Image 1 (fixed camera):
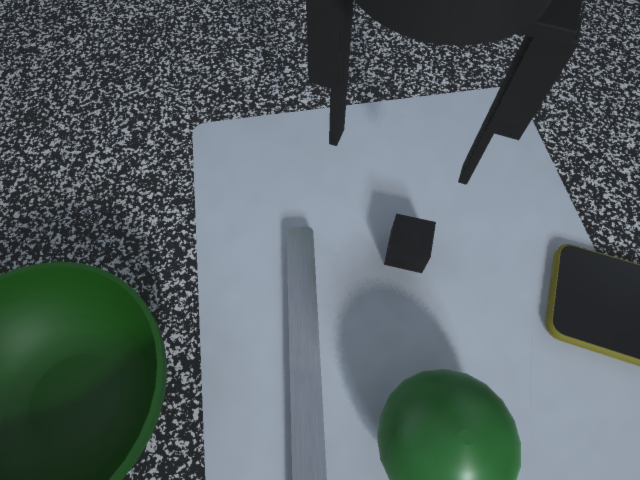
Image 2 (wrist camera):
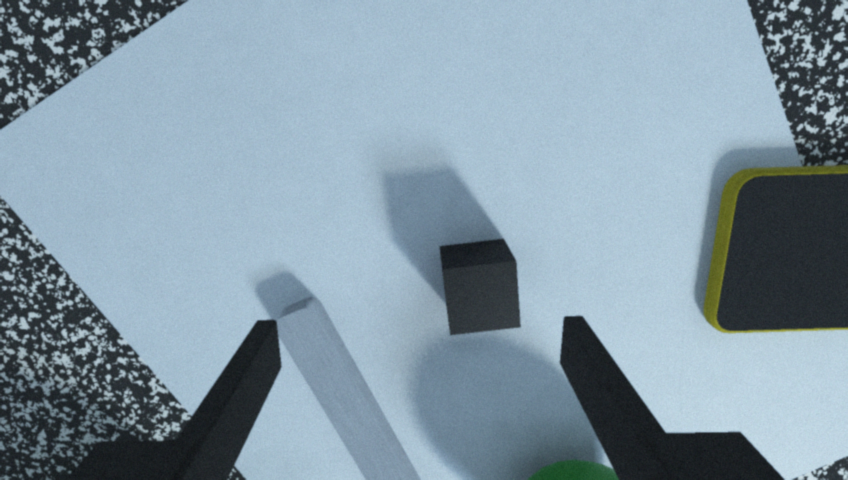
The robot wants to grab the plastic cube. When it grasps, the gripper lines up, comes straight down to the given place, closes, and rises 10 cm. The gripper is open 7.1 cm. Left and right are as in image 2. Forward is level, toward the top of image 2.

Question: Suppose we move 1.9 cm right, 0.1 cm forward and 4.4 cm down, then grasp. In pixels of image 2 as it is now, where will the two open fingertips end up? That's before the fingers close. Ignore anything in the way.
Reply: (371, 275) and (579, 272)

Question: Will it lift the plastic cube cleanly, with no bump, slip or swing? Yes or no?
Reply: No
